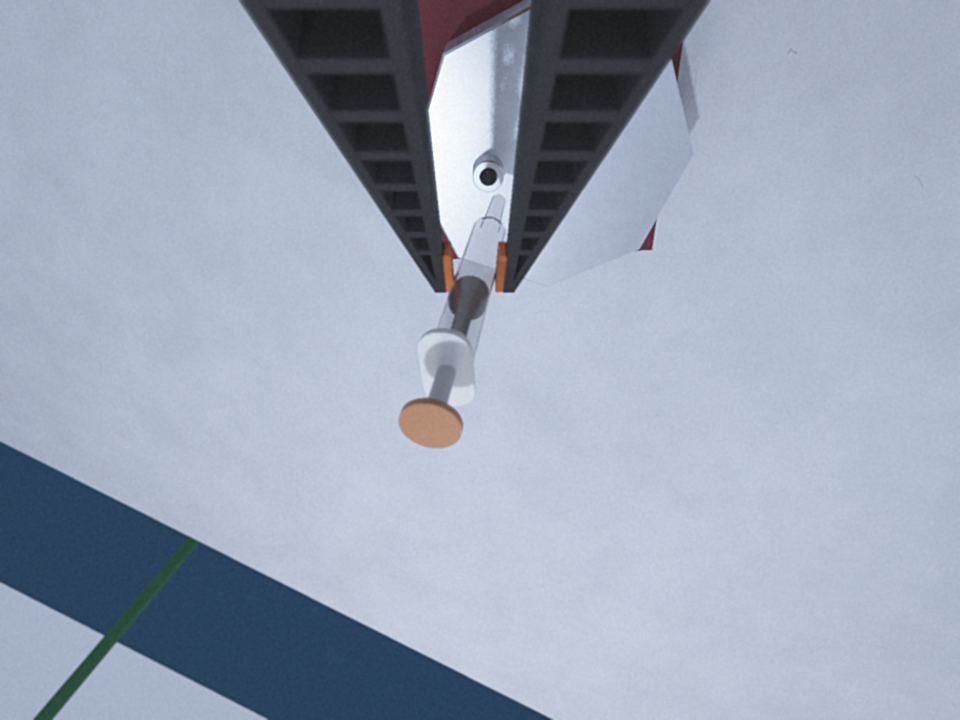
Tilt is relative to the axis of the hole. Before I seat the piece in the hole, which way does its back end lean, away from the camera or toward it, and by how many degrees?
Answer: Away from the camera, by 4 degrees.
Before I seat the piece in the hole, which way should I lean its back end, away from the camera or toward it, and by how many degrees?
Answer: Toward the camera, by 4 degrees.
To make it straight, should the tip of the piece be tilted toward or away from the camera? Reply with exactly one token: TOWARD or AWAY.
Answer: AWAY
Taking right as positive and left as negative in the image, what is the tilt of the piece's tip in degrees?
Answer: 10°
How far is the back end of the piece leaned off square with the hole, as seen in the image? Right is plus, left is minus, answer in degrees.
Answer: -10°
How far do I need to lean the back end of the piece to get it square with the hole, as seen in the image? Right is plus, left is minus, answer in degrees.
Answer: 10°
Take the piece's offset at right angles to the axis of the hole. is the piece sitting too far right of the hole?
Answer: yes
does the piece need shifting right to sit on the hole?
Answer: no
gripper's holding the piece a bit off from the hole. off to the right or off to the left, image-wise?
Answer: to the right
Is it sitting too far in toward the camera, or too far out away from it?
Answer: Too far out away from it
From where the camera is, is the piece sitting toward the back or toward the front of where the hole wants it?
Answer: back
